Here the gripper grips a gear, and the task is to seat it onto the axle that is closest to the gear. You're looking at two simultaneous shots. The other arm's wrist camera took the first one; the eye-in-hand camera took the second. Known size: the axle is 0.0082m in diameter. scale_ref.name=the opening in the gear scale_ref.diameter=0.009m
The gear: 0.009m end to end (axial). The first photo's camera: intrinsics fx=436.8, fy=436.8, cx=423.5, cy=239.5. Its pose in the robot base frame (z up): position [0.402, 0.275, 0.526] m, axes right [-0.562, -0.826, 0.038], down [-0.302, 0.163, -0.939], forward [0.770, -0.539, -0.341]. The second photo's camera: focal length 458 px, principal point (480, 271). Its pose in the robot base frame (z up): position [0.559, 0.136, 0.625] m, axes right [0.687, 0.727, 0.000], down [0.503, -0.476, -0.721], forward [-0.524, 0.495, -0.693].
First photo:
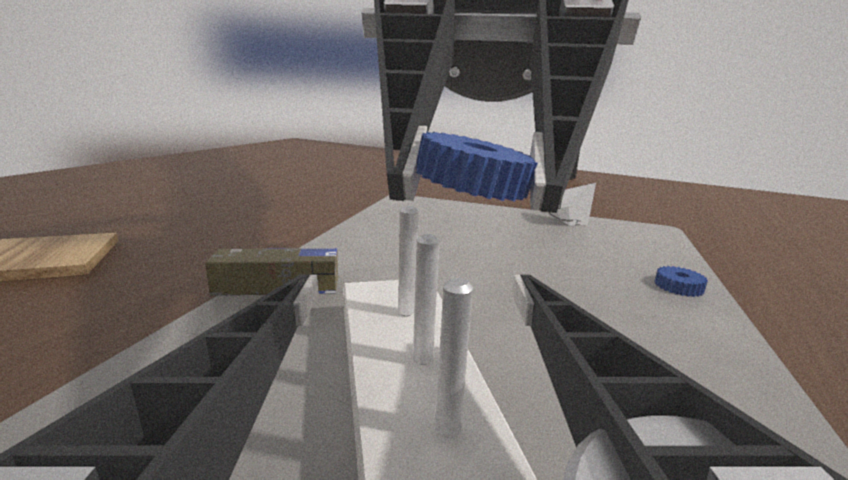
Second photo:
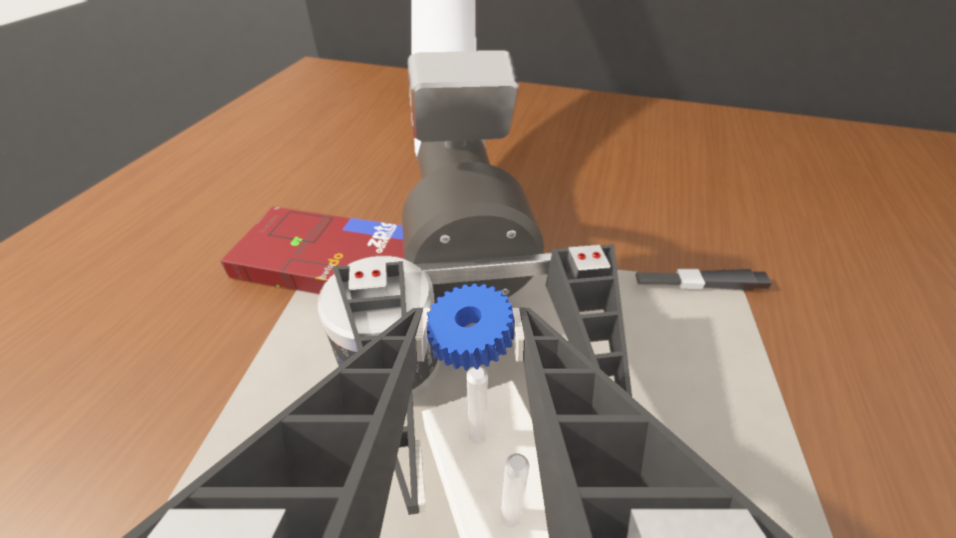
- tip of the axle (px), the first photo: (458, 282)
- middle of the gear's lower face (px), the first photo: (470, 181)
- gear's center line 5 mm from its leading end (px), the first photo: (475, 162)
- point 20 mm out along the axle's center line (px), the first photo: (463, 211)
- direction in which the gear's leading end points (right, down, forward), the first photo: [-0.21, 0.91, 0.36]
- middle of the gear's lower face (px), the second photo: (473, 333)
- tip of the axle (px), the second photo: (477, 373)
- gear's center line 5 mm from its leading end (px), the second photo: (470, 324)
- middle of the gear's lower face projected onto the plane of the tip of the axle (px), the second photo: (474, 378)
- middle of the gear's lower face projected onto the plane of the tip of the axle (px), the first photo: (463, 278)
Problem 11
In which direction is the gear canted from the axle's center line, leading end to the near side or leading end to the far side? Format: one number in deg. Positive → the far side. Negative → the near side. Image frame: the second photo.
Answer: 0
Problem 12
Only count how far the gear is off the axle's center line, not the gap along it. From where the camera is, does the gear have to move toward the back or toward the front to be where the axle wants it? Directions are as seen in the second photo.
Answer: back
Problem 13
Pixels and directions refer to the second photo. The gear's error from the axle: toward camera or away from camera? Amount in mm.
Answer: Toward camera, 2.3 mm.
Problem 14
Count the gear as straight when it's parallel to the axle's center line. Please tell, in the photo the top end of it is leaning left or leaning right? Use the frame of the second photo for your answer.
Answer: left
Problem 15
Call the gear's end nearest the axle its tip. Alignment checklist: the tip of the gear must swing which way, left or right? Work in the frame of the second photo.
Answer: left
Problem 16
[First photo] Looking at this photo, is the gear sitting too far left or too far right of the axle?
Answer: It's sitting too far right.
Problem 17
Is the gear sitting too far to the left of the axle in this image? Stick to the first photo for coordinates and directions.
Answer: No
